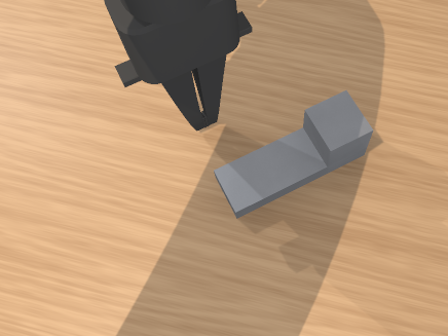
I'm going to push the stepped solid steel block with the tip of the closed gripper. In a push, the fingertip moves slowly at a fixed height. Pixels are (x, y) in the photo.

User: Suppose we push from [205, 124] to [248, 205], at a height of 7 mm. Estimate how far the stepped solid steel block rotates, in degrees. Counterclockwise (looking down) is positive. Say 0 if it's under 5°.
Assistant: 28
